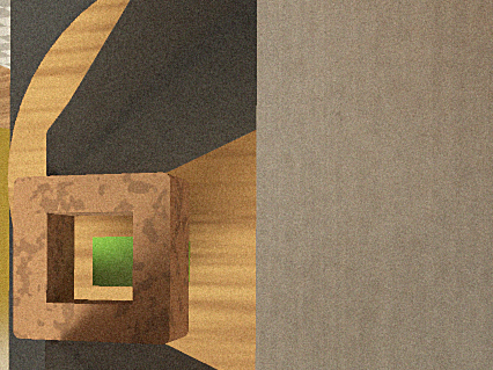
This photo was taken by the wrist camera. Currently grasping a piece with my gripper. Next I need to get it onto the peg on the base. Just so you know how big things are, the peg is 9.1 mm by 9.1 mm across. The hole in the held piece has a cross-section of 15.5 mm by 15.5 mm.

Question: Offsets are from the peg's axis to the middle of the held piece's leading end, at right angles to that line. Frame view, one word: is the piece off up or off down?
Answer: up
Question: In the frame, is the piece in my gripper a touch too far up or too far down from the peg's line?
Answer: up
